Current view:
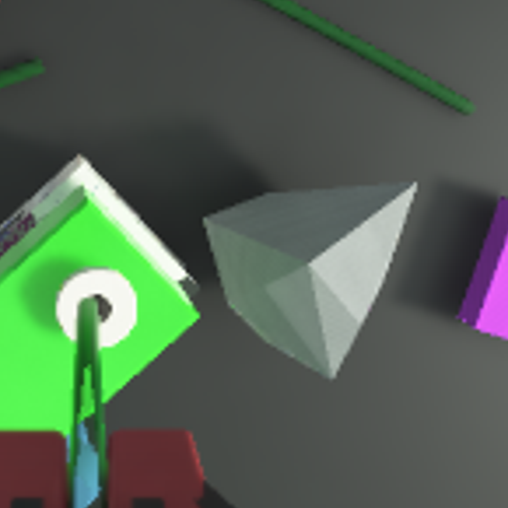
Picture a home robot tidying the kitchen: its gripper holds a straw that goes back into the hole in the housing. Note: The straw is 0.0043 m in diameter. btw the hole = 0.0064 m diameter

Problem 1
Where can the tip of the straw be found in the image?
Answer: (87, 307)

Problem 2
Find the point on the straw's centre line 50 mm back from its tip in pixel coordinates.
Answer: (87, 372)

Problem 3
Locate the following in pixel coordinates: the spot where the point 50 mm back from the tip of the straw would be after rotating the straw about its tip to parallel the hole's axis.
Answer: (98, 372)

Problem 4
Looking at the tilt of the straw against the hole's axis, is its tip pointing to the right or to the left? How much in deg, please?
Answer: right, 2°

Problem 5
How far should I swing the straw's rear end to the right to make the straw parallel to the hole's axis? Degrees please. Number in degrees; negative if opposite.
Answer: 2

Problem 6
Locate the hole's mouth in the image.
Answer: (96, 309)

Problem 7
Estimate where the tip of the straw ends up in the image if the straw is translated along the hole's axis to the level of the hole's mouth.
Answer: (85, 297)

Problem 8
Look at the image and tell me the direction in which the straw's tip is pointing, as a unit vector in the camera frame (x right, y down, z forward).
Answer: [0.00, 0.00, 1.00]

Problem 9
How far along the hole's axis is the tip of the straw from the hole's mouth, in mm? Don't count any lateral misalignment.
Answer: Can't tell exactly from nearly end-on: about 0 to 20 mm. A side view would settle it.

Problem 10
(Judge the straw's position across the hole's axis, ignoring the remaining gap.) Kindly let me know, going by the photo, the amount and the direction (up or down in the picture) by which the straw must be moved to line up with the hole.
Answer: Down, 2.6 mm

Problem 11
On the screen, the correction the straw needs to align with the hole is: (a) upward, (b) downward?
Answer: (b) downward

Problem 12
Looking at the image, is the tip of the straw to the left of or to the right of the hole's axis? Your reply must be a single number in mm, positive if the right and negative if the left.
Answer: -2.2

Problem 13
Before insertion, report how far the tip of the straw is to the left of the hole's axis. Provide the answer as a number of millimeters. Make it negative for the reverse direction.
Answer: 2.2
